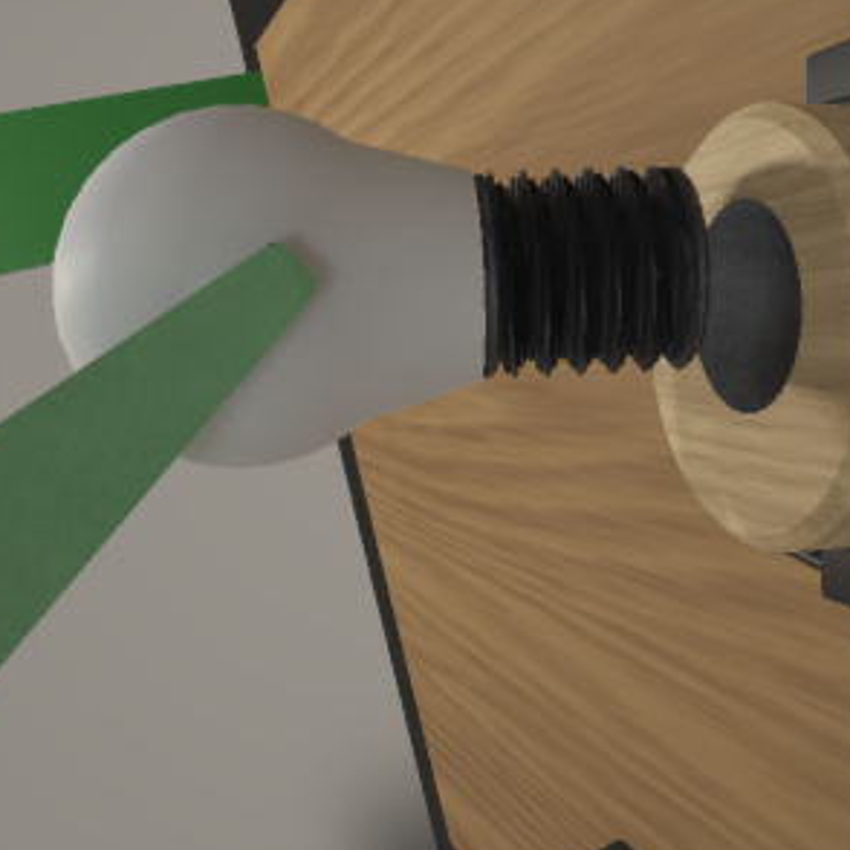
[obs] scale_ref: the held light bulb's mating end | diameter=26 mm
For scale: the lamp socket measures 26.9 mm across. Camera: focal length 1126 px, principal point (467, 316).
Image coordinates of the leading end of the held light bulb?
(681, 266)

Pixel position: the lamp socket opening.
(742, 306)

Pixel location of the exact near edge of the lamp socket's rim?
(802, 307)

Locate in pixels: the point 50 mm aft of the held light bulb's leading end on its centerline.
(275, 285)

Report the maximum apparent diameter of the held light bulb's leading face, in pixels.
190 px

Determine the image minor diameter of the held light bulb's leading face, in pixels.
52 px

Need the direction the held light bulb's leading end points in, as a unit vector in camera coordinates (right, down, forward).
[1.00, -0.05, 0.08]

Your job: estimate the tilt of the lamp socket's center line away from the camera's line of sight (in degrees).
60°

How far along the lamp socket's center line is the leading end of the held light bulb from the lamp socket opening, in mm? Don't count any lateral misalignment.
7.5 mm

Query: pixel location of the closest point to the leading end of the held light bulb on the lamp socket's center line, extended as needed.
(687, 307)

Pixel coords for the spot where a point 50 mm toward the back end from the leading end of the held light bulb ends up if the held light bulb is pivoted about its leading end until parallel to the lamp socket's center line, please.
(275, 270)

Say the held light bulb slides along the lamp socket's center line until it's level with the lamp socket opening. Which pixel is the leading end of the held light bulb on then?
(735, 266)

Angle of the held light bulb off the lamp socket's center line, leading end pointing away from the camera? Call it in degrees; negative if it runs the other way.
-11

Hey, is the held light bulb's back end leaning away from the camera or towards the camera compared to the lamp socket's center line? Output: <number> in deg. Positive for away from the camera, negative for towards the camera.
+11

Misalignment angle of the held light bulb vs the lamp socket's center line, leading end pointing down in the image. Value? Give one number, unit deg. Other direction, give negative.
-2

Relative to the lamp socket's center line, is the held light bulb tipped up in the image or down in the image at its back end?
down
